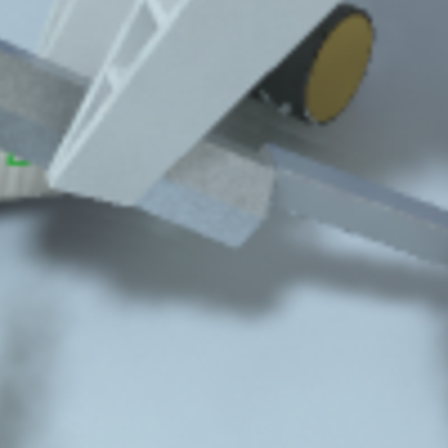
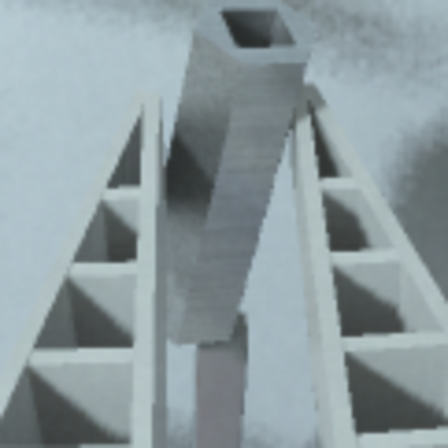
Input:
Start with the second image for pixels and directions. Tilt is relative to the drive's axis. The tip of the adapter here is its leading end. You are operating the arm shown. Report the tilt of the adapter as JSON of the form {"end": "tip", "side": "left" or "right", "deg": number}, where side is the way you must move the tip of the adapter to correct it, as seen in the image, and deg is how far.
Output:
{"end": "tip", "side": "right", "deg": 8.2}
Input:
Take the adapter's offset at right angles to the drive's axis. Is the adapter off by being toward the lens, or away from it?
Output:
Away from the lens, 3 mm.
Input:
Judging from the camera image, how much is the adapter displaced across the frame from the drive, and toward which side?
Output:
4 mm toward the left
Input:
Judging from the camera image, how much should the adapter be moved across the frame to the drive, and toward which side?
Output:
4 mm toward the right
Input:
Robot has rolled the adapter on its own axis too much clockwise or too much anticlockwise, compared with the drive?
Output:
anticlockwise
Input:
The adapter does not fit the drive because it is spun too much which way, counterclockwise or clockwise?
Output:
counterclockwise
